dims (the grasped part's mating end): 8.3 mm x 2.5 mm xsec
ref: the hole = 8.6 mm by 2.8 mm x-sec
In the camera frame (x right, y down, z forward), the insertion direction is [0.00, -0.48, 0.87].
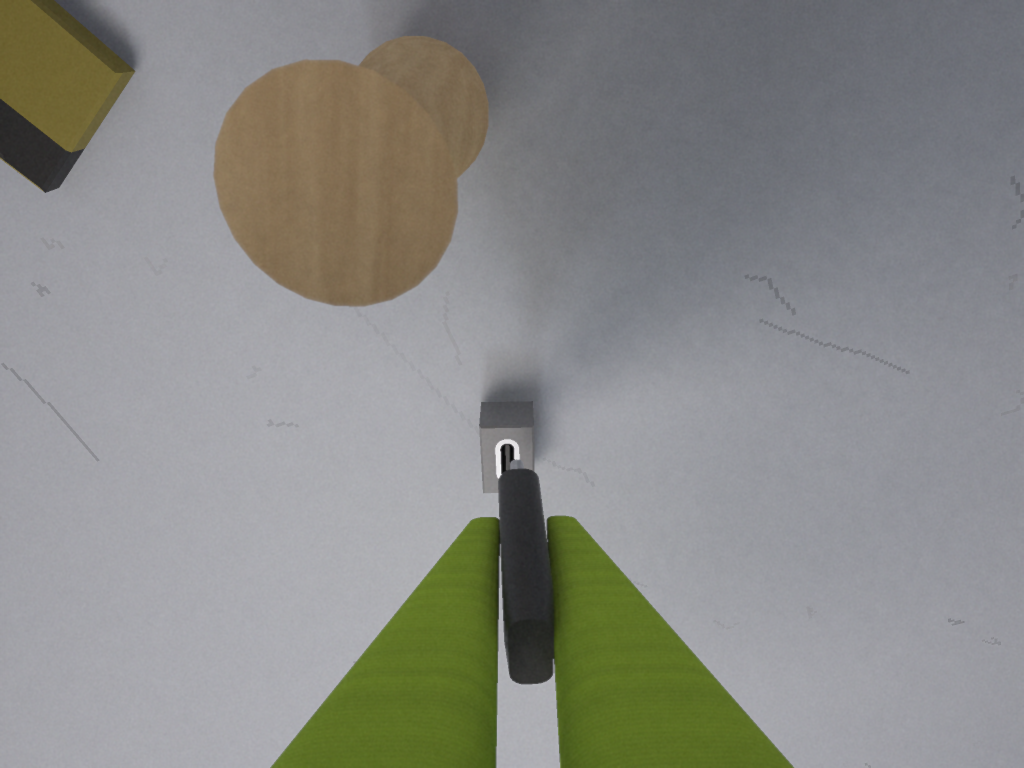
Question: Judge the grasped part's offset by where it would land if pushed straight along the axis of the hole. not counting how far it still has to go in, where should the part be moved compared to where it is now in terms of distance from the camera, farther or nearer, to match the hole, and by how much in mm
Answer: farther, 2 mm
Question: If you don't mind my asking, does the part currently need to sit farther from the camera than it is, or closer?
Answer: farther
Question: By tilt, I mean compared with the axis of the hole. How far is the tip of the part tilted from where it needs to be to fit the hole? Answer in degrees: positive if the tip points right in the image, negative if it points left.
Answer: -2°
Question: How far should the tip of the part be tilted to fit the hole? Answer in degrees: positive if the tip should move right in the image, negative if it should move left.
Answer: +2°
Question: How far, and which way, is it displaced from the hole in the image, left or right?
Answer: 2 mm right
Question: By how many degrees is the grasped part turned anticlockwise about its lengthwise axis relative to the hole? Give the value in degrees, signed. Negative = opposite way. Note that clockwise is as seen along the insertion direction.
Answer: 0
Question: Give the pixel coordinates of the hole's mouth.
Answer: (507, 461)
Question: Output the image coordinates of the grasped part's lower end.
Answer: (517, 476)
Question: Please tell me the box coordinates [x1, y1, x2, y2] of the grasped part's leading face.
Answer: [509, 458, 524, 494]
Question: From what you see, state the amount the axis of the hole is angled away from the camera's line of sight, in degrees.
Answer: 36 degrees
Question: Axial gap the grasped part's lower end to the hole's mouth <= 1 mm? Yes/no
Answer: No
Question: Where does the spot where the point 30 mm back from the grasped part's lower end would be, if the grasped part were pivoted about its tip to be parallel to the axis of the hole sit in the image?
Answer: (518, 603)
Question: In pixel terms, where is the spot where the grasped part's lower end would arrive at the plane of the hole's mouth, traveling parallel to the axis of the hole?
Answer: (516, 452)
